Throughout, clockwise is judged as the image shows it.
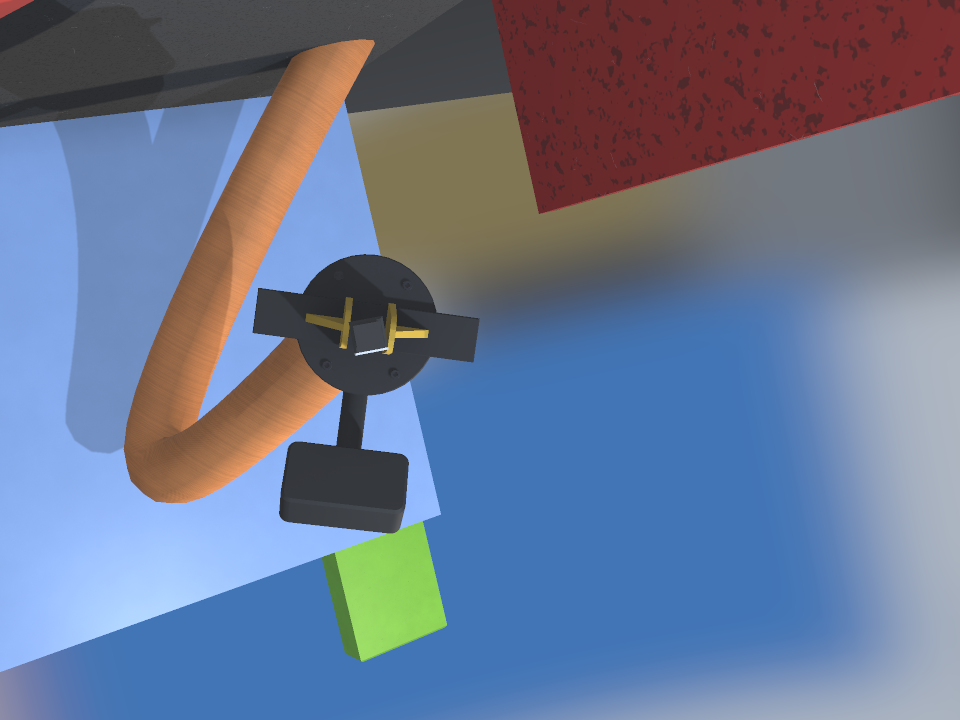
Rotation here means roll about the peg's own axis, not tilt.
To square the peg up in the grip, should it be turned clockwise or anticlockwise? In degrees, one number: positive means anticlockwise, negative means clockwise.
-18.3

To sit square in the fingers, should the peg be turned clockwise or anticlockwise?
clockwise
